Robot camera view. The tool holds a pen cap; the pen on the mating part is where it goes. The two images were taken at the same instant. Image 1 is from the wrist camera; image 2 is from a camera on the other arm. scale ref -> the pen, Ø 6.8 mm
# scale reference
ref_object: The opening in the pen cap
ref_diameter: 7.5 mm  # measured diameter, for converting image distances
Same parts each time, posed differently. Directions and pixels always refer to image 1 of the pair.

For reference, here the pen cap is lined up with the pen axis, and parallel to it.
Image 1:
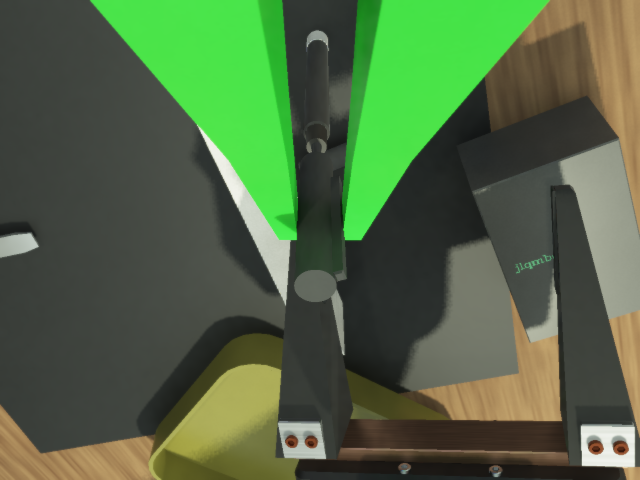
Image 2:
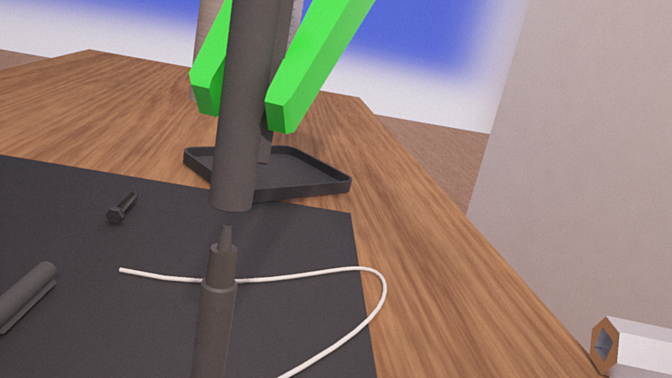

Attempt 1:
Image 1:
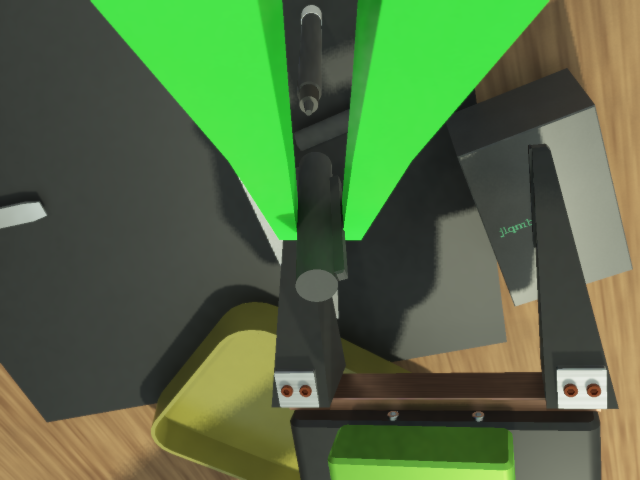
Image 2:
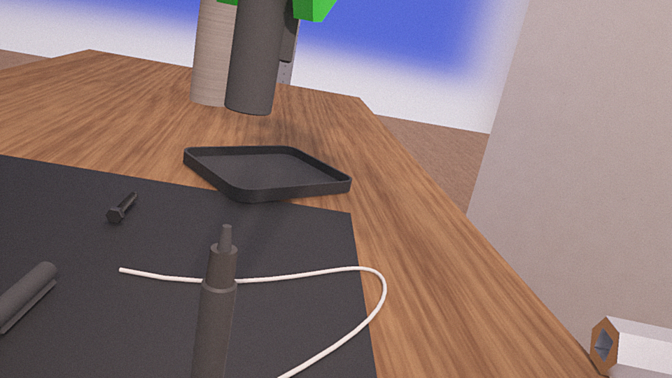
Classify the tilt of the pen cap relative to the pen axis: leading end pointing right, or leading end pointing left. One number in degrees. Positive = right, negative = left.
-1
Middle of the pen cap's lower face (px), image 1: [315, 165]

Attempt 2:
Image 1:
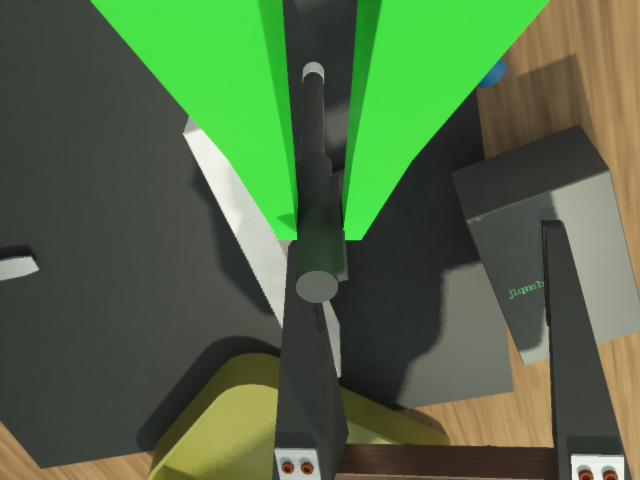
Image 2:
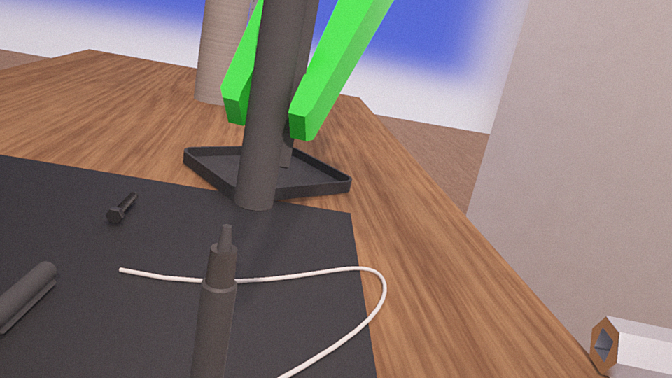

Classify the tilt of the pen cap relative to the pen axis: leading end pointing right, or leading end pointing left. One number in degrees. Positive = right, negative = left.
-1
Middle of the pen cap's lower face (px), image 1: [315, 165]

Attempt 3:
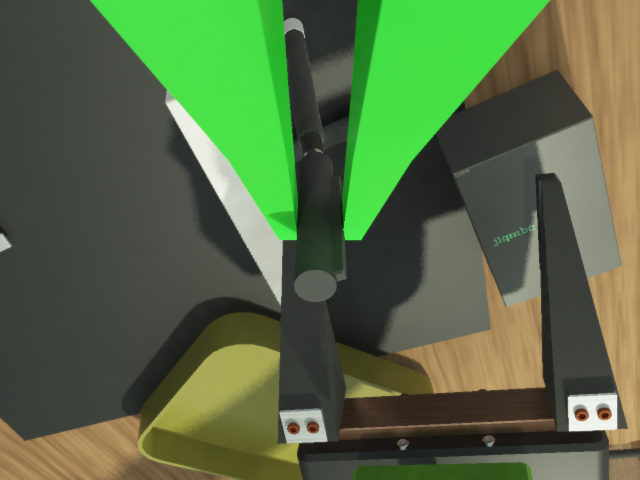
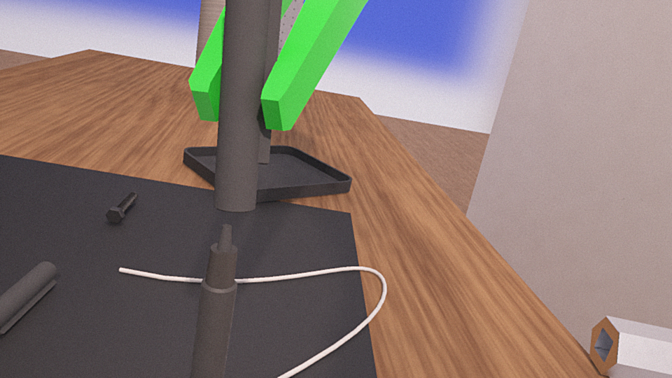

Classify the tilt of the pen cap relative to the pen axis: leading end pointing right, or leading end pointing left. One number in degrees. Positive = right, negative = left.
5
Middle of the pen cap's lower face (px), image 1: [316, 165]
